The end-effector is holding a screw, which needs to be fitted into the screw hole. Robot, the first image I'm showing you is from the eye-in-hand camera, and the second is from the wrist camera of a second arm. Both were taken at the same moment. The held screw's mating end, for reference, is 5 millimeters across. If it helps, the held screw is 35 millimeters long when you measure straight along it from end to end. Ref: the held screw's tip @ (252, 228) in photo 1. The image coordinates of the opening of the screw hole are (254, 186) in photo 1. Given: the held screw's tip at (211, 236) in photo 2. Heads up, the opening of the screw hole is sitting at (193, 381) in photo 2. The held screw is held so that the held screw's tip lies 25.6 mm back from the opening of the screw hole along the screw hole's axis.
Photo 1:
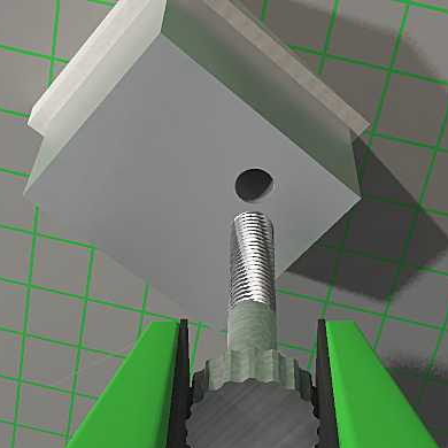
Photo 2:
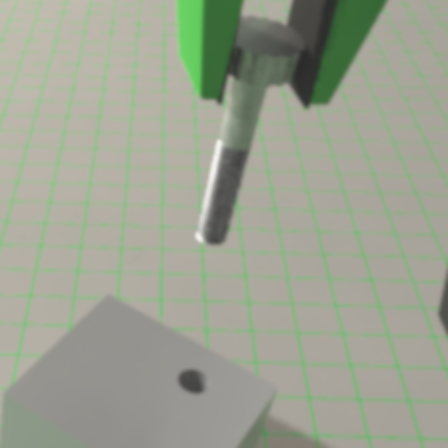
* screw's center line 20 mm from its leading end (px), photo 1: (252, 329)
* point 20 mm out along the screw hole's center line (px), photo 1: (255, 262)
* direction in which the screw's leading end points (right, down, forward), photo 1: [0.00, -0.59, 0.81]
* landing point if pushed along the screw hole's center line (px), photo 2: (182, 346)
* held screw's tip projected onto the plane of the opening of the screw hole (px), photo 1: (252, 132)

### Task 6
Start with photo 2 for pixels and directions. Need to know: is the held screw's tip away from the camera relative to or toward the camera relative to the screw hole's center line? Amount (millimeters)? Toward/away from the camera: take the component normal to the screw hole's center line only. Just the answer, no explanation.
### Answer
away, 7.3 mm

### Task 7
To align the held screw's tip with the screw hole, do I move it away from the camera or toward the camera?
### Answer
toward

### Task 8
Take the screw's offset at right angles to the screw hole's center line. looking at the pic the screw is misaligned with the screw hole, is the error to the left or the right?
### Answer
to the left

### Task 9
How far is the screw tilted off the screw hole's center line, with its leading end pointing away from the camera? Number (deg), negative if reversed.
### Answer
0

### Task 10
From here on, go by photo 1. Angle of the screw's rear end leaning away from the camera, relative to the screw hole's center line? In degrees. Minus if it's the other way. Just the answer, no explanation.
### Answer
0

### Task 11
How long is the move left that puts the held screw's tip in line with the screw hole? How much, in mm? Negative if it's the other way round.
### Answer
-0.3

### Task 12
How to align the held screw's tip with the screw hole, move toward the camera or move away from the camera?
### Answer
away

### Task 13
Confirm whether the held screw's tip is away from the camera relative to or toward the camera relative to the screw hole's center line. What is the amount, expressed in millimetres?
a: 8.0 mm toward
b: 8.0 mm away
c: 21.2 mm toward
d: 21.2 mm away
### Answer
a
